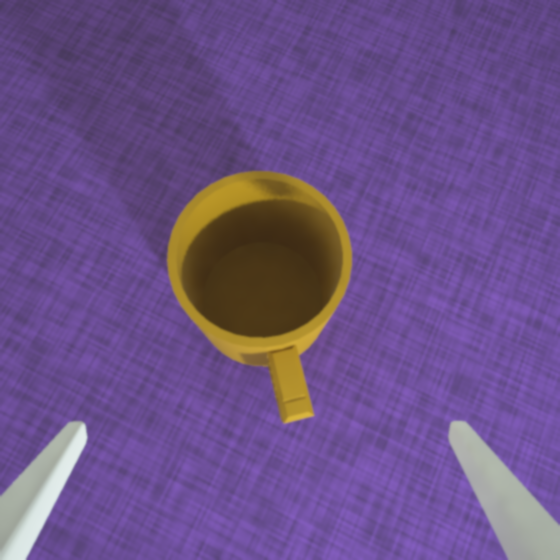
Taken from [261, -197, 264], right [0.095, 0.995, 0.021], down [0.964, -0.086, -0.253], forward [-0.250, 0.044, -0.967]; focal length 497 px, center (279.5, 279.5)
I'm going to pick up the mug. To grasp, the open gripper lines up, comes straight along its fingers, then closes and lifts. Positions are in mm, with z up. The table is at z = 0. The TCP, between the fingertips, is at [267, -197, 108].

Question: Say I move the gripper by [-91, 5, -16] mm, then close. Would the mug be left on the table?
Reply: Yes.

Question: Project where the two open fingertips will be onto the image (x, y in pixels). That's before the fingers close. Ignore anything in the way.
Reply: [117, 176] and [405, 178]
